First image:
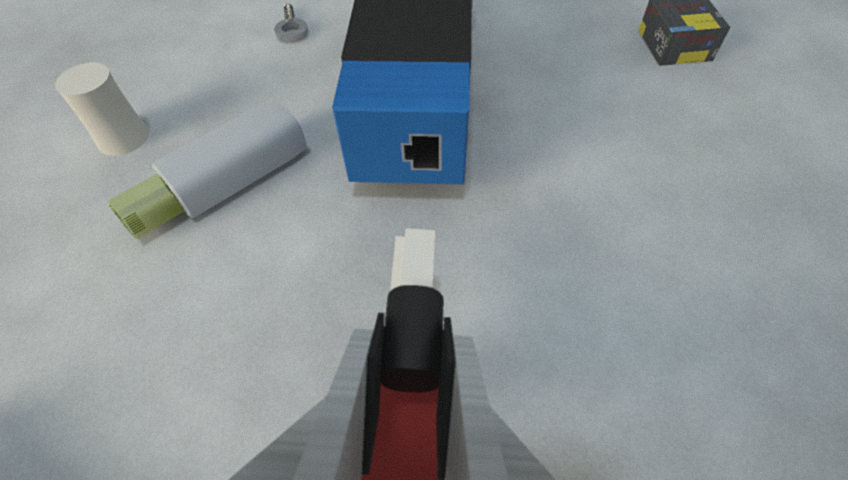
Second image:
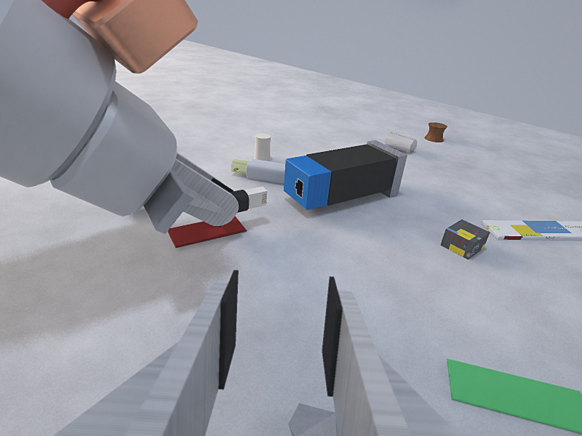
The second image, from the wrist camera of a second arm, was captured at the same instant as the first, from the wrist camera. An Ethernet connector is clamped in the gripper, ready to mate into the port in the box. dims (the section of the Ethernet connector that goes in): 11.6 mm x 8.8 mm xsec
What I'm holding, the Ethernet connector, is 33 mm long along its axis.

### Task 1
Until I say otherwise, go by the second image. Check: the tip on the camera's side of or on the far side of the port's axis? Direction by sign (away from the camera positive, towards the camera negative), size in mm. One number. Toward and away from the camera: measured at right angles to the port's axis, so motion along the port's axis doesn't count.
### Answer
-0.1

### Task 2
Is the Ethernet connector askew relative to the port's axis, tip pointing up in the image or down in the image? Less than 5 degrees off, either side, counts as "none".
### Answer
none

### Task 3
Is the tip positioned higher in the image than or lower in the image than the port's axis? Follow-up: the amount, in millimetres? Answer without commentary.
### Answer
Higher, 0.2 mm

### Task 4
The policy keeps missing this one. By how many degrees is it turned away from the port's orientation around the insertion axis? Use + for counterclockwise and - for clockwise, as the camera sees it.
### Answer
-4.0°

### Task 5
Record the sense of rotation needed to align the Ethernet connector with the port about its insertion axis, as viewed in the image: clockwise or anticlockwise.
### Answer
anticlockwise

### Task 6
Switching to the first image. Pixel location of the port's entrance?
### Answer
(425, 152)

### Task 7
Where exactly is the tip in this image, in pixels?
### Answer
(419, 243)

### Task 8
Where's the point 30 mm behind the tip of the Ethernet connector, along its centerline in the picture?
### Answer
(410, 367)

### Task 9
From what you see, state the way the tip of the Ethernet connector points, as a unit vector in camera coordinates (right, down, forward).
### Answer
[0.05, -0.82, 0.57]

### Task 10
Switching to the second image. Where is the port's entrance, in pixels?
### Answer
(299, 188)

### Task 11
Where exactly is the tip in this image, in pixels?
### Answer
(264, 195)

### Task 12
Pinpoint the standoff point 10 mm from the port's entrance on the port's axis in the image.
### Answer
(288, 190)

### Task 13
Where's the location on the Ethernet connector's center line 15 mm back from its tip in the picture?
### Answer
(245, 199)

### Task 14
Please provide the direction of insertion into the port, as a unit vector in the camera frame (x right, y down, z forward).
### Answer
[0.85, -0.22, 0.48]

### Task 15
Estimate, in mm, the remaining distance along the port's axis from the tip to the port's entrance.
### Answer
29.3 mm

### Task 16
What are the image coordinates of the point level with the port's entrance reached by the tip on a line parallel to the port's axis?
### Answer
(299, 188)

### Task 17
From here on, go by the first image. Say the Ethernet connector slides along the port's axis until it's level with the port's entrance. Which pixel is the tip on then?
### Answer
(425, 152)
